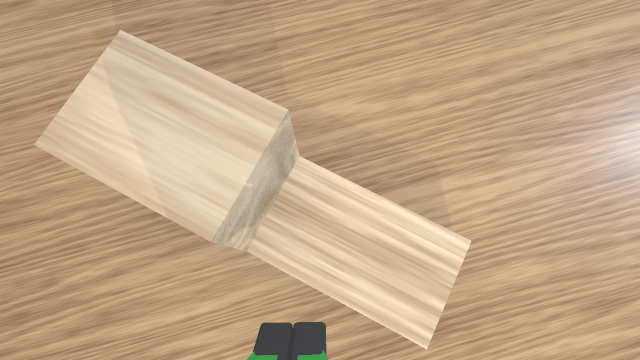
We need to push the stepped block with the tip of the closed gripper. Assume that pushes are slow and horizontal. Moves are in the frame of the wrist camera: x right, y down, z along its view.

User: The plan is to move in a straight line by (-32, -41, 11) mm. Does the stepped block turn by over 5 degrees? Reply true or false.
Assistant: true
